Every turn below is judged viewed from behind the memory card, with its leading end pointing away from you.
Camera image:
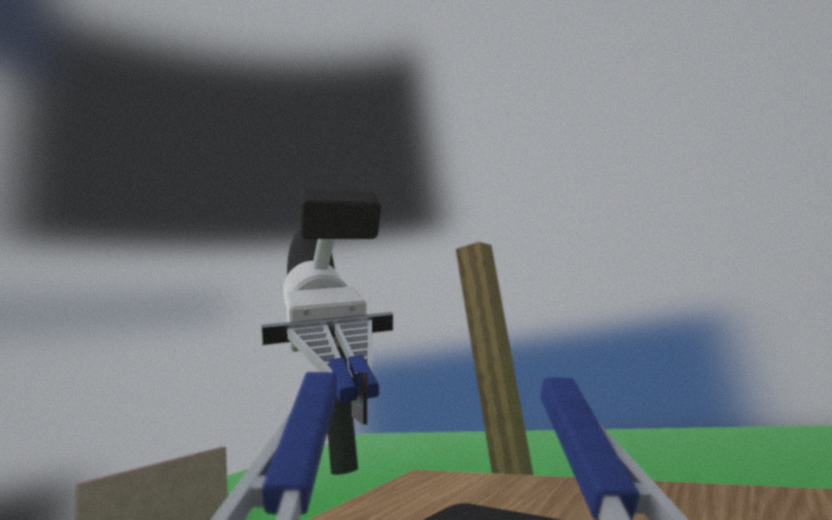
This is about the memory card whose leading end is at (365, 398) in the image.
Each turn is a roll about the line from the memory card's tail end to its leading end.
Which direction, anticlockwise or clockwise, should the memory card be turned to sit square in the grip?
clockwise
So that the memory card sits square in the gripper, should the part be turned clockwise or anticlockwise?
clockwise
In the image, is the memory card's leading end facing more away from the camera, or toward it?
toward
